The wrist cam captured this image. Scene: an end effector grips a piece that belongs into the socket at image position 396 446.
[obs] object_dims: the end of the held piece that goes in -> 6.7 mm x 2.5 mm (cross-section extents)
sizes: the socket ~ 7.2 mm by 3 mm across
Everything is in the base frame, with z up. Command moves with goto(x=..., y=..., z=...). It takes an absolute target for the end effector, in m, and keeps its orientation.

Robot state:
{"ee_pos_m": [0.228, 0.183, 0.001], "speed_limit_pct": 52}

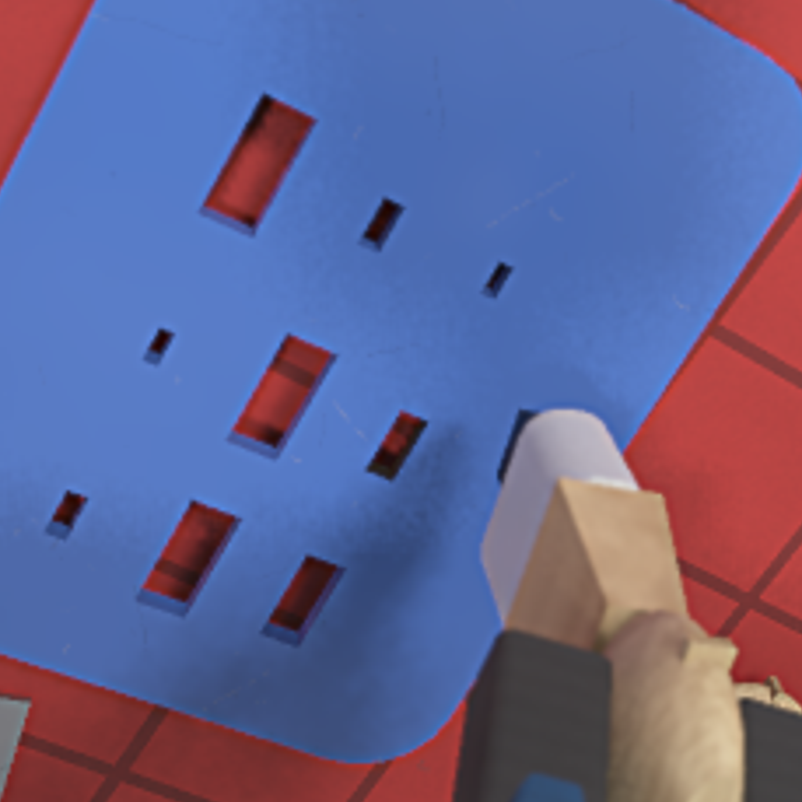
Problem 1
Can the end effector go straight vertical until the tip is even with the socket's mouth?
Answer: goto(x=0.228, y=0.183, z=-0.011)

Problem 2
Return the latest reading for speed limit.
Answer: 52%
